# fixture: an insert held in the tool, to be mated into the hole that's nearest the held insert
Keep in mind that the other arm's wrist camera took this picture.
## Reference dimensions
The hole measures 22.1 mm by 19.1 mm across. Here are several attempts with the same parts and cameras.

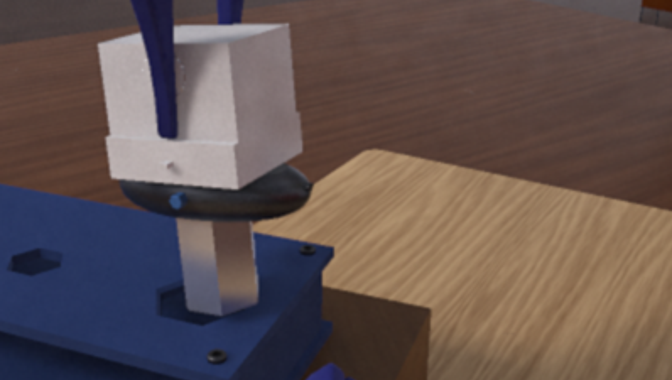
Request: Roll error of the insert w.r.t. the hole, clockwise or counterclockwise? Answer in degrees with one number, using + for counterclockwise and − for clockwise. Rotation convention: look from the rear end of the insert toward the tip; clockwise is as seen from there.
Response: -5
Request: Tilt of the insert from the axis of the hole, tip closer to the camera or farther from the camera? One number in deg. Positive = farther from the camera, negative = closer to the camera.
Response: -6
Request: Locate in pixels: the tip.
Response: [223, 299]
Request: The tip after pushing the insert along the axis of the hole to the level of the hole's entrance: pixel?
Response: [223, 303]
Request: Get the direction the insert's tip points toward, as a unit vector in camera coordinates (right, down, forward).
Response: [0.08, 0.97, 0.25]

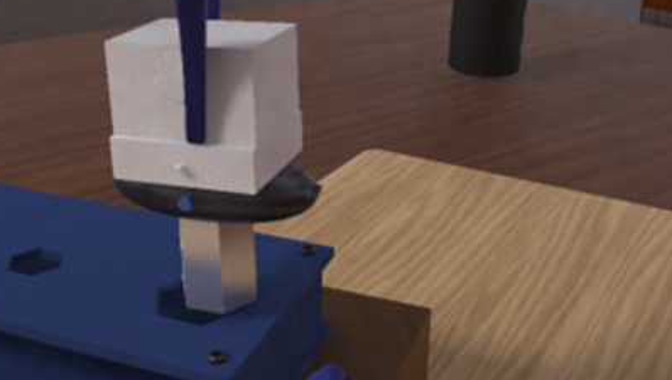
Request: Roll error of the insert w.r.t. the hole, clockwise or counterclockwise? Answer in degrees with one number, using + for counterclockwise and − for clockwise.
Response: 2
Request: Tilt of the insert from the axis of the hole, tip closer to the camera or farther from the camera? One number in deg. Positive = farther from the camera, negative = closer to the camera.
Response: -2
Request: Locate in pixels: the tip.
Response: [220, 294]
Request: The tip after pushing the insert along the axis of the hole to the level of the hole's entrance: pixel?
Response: [220, 302]
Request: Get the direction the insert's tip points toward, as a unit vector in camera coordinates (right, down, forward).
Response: [0.03, 0.95, 0.32]

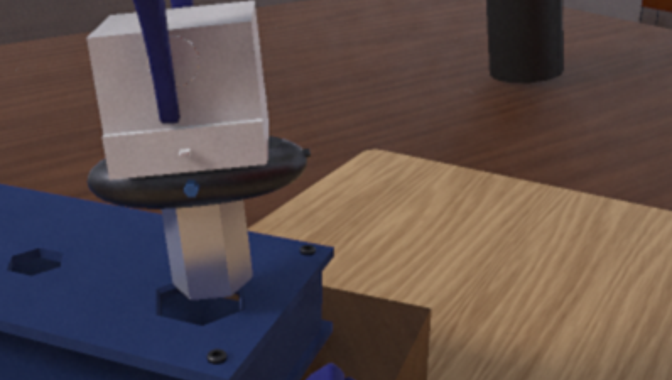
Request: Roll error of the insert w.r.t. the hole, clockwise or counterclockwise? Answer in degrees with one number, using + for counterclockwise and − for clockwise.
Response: 23
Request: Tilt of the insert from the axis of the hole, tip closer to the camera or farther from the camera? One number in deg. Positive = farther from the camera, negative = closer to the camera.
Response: -3
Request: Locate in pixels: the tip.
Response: [213, 282]
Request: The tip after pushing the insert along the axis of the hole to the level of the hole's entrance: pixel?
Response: [213, 301]
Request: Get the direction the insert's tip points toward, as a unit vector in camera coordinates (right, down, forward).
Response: [0.10, 0.95, 0.31]

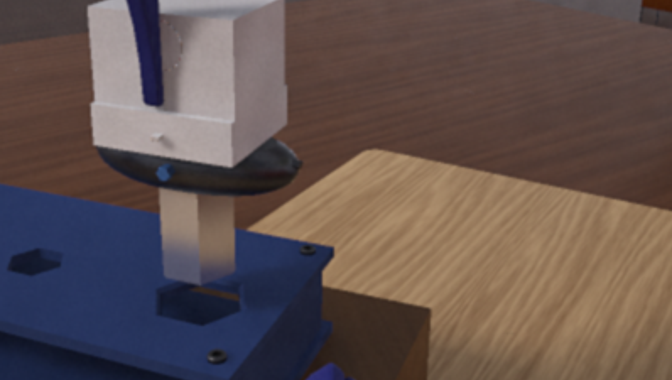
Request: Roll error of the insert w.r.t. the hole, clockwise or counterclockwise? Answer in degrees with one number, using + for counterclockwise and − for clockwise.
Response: 0
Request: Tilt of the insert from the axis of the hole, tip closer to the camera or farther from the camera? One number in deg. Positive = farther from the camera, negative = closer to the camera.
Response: 0
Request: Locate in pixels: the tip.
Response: [199, 266]
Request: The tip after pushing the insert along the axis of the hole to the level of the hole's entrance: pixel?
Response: [200, 298]
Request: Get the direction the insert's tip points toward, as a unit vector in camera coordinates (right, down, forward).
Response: [0.00, 0.94, 0.35]

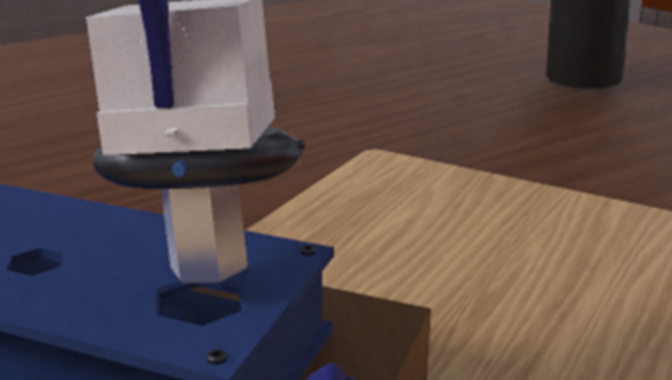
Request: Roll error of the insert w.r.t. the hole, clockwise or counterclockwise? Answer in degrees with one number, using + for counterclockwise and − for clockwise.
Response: 14
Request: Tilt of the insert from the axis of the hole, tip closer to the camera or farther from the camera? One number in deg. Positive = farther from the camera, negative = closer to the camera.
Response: -8
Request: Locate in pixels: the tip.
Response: [209, 269]
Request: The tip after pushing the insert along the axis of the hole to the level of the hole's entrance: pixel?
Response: [210, 293]
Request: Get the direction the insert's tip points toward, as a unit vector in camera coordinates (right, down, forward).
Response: [0.09, 0.97, 0.23]
